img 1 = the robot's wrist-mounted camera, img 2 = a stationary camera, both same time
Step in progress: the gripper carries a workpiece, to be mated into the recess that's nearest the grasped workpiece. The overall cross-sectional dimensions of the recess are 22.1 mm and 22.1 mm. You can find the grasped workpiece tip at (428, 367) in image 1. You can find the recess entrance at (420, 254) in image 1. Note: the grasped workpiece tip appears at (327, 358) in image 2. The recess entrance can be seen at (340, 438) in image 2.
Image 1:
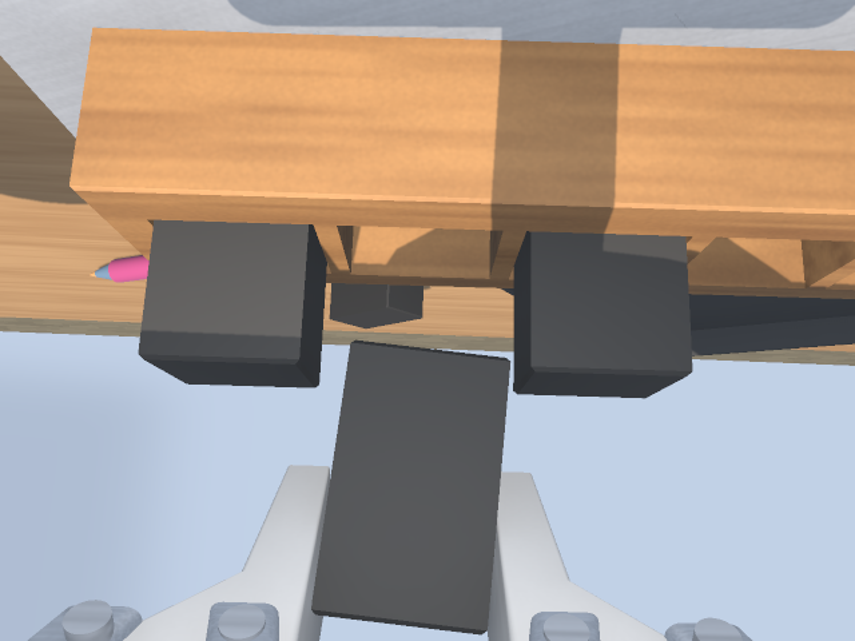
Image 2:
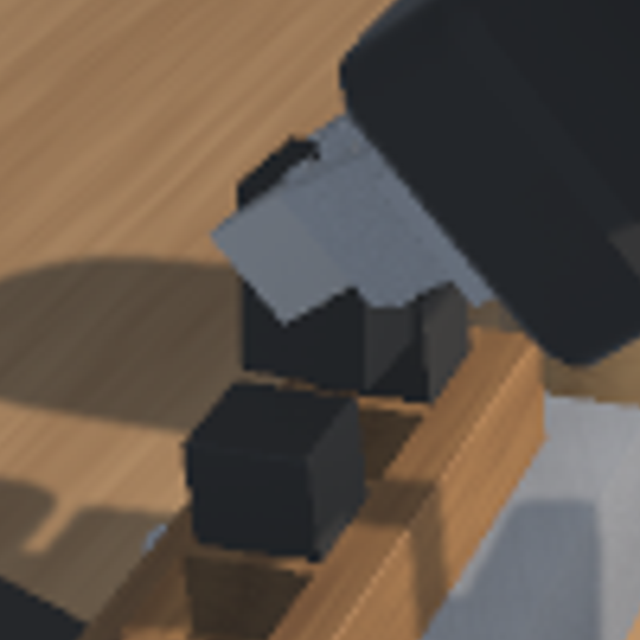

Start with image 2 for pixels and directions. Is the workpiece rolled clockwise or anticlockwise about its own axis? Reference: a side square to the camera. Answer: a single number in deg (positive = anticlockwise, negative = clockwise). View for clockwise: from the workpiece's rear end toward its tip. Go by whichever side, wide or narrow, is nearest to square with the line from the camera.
-22.6
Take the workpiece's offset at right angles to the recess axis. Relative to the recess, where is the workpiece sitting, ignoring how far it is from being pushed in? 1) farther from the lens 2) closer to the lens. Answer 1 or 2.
2
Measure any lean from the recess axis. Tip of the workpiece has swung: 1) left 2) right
1
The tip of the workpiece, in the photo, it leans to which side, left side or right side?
left
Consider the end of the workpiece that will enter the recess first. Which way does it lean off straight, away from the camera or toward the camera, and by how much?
Toward the camera, 3.0°
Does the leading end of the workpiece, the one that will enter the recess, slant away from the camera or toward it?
toward
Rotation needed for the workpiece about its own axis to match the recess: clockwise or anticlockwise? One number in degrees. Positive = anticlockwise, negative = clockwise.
0.9
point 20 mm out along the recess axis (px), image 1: (415, 390)
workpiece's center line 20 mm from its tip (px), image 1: (411, 512)
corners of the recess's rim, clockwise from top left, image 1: (336, 225), (503, 230), (489, 278), (350, 274)
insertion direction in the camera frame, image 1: [0.03, -0.97, 0.24]
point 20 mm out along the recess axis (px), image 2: (328, 334)
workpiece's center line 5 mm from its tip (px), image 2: (327, 330)
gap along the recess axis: 17 mm
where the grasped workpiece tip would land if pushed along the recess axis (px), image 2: (337, 443)
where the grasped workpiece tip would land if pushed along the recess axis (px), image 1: (432, 254)
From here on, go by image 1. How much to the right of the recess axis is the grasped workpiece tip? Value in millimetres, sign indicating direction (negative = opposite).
2
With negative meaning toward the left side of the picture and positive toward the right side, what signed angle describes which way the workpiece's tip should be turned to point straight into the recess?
-4.9°
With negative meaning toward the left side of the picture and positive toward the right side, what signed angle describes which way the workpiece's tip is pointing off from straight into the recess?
+4.9°
